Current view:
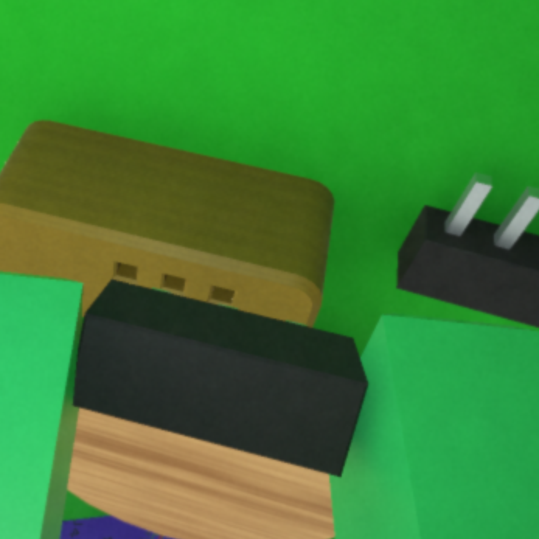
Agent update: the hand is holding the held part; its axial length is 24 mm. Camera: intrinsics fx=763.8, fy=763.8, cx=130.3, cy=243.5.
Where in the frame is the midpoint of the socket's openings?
(173,284)

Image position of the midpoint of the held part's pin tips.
(226,315)

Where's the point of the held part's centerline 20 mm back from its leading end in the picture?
(214,379)

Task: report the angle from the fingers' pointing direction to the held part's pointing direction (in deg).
35°

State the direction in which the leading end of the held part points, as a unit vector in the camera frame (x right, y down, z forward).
[0.17, -0.21, 0.96]

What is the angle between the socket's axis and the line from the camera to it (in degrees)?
50°

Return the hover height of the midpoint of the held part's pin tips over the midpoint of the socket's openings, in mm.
22.5 mm

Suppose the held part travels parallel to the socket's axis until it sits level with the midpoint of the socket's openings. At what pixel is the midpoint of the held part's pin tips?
(255,190)

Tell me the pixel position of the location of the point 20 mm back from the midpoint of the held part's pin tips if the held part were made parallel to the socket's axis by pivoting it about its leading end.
(190,467)

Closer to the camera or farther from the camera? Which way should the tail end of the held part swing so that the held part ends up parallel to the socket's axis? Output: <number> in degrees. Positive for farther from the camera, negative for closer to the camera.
34

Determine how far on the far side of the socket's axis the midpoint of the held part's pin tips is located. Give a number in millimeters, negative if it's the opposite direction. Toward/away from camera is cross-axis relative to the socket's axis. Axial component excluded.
-24.2

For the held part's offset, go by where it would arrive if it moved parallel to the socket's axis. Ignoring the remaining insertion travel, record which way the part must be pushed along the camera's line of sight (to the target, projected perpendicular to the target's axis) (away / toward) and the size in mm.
Away, 24.2 mm

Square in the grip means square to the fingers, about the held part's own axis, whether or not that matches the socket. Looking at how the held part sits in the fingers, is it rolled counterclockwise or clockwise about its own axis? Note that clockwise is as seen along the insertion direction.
clockwise
